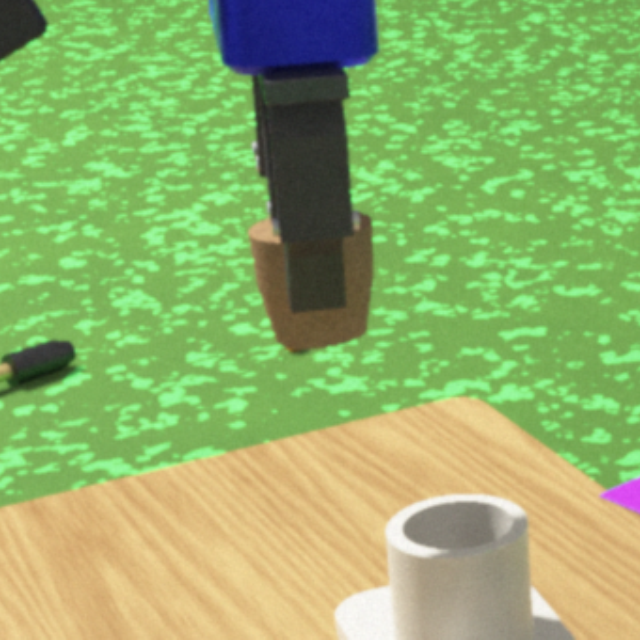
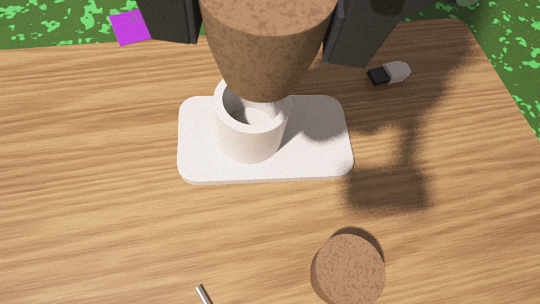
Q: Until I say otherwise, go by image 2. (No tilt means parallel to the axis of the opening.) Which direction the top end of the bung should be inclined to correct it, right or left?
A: It should be inclined to the right.
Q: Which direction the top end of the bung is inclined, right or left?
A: It is inclined to the left.
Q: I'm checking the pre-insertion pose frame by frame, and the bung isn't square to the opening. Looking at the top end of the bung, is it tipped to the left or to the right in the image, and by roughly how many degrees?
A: To the left, about 2.4°
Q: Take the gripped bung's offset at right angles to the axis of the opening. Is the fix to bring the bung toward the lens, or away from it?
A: Away from the lens, 34 mm.
